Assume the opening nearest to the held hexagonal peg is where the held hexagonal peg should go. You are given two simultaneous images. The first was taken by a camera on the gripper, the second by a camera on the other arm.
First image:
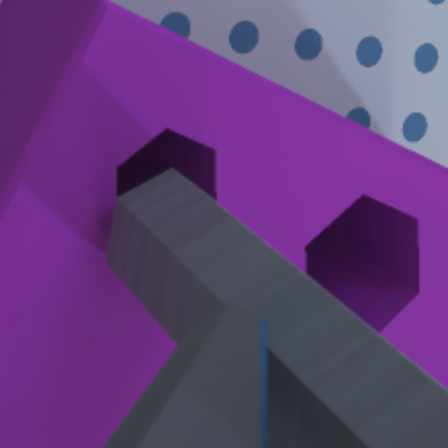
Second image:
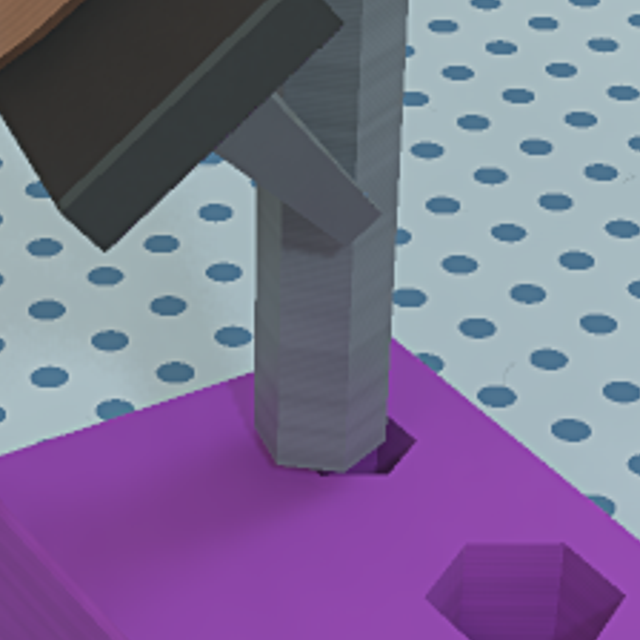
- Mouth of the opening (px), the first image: [167, 188]
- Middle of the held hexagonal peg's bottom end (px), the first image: [160, 229]
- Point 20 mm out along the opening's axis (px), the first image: [244, 249]
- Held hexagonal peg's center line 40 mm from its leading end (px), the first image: [355, 417]
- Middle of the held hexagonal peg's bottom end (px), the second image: [319, 433]
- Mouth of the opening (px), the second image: [350, 441]
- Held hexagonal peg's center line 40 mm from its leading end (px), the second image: [329, 102]
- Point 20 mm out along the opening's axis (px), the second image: [357, 281]
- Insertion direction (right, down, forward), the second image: [-0.01, 0.78, 0.62]
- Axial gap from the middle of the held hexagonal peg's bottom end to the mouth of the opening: 3 mm
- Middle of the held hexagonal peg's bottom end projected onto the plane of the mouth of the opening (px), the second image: [318, 452]
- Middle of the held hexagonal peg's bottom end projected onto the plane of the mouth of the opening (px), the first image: [152, 221]
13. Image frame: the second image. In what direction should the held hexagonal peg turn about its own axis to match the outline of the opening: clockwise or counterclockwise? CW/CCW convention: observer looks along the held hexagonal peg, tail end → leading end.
Counterclockwise
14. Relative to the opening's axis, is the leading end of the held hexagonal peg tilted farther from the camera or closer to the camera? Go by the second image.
Farther
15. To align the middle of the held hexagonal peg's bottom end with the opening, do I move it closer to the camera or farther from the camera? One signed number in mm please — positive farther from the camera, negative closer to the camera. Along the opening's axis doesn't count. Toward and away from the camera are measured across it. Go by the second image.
2
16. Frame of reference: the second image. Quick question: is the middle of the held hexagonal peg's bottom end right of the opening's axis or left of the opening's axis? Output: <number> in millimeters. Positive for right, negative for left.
-3
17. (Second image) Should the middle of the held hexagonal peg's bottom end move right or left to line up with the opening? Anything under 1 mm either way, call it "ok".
Right
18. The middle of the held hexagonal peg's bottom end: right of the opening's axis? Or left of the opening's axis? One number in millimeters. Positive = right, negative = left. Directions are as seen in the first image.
-2
